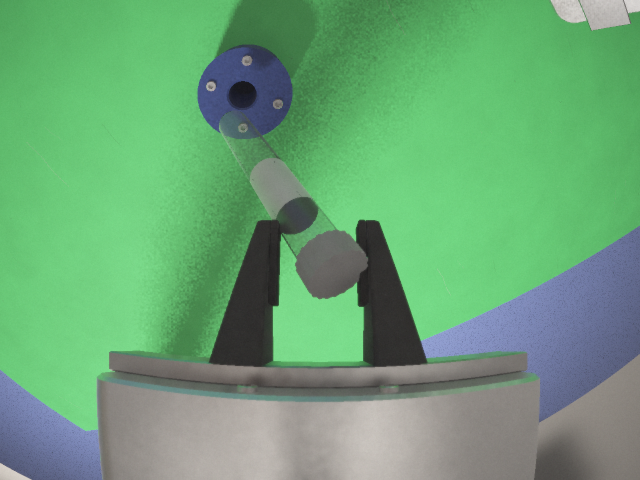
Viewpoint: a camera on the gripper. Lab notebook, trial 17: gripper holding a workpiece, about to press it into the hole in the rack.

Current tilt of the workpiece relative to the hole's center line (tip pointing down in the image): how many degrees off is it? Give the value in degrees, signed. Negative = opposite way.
-9

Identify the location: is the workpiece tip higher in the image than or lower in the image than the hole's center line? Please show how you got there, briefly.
Tip at (232, 123), hole at (242, 94)
Gap along the axis ≈ 34.9 mm
Pushed straight in, it lands at (236, 108)
Its miss has a component of 12.9 px down in the image
Scale that way ≈ 1.61 px/mm
Offset = 12.9 / 1.61 = 8.0 mm
=> Lower

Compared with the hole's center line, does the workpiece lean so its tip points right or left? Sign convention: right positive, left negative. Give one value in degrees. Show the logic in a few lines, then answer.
Tip at (232, 123)
50 mm back along its center line: (265, 171)
If it were straight, that would be at (225, 159)
The difference has a component of 38.8 px right
At about 2.62 px/mm, that's 38.8 / 2.62 = 14.8 mm
Its rear end leans asin(14.8 / 50) = 17° that way, so its tip points left
=> -17

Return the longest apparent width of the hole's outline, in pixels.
28 px

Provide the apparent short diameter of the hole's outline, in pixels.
27 px

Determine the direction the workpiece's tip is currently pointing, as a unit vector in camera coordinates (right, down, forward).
[-0.45, -0.63, 0.63]

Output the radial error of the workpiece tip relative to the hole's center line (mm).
9.1 mm

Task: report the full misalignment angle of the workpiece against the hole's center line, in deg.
19°
